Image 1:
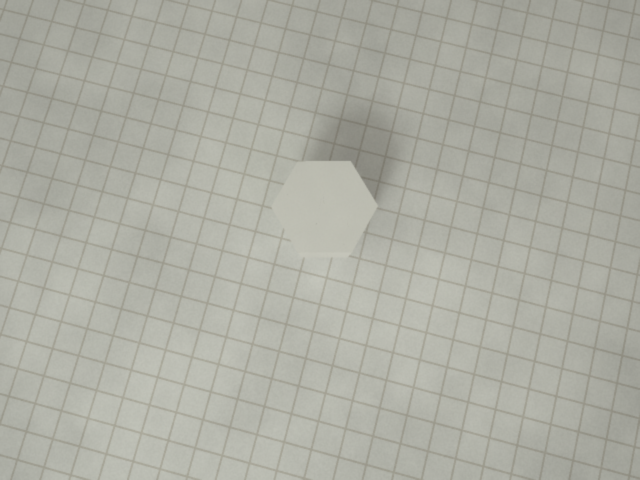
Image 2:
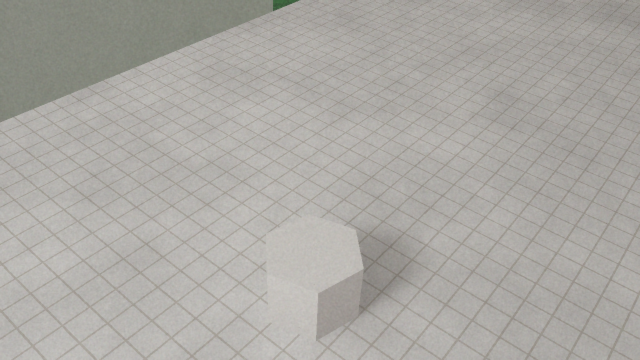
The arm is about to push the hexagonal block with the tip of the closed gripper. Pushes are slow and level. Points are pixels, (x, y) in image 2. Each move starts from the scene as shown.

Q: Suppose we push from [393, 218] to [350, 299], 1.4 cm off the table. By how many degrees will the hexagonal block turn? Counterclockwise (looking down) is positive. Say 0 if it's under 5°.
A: -48

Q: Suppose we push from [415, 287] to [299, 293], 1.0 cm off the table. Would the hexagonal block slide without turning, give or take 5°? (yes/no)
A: no

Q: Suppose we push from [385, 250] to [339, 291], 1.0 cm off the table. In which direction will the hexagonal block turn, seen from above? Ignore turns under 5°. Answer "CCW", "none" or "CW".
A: CW

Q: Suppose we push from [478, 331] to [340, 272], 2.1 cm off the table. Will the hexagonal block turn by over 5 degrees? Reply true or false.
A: false

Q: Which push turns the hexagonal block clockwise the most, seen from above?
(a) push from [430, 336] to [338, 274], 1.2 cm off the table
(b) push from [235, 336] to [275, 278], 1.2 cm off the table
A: (b)
